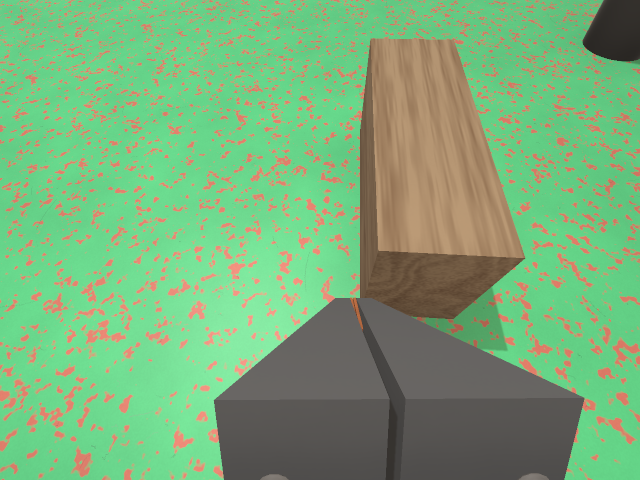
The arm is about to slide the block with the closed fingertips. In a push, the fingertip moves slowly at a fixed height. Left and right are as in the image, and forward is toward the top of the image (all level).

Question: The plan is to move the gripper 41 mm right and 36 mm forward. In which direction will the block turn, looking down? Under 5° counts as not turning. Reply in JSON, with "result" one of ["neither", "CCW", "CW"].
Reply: {"result": "CCW"}

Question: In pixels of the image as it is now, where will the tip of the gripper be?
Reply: [444, 232]

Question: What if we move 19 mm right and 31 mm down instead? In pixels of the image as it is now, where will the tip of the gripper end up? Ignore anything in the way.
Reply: [390, 336]

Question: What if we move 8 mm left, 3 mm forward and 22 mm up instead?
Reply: [332, 282]

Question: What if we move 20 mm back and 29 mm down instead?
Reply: [350, 384]

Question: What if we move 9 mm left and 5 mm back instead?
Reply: [329, 330]
